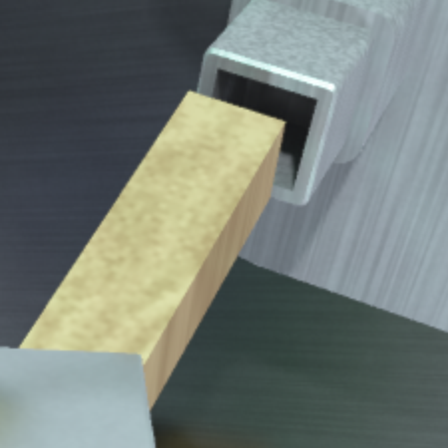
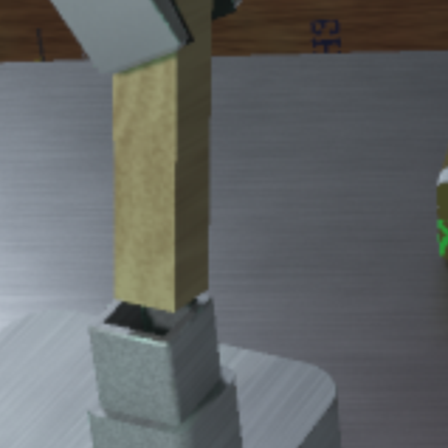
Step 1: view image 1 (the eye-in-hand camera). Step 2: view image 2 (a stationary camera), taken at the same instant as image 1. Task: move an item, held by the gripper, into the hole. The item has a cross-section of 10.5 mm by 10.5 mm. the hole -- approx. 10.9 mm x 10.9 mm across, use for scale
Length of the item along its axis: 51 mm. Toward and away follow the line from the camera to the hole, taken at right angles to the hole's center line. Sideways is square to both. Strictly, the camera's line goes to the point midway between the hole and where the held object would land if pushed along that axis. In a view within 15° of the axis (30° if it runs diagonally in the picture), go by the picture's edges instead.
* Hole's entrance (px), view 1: (255, 130)
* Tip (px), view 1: (230, 145)
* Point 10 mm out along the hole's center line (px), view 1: (223, 174)
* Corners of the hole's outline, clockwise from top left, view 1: (217, 68), (317, 99), (292, 191), (198, 160)
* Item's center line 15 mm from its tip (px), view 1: (173, 239)
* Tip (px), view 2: (161, 294)
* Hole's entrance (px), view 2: (150, 310)
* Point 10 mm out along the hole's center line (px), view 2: (143, 255)
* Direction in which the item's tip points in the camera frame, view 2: [-0.03, 0.94, 0.33]
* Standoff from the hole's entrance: 2.8 mm
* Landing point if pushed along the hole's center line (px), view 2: (163, 309)
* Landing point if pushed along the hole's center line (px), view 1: (239, 134)
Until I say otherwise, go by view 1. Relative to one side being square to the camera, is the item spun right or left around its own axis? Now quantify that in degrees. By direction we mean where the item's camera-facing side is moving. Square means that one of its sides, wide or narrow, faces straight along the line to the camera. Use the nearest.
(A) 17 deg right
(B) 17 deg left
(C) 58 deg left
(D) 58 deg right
B
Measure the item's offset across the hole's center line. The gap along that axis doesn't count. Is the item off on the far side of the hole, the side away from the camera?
Yes
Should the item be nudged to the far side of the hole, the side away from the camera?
No
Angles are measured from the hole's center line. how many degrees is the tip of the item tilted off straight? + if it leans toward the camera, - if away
+12°
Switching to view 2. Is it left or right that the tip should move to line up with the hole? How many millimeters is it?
1.9 mm left
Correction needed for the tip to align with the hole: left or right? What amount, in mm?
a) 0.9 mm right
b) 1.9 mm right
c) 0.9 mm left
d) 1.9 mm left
d
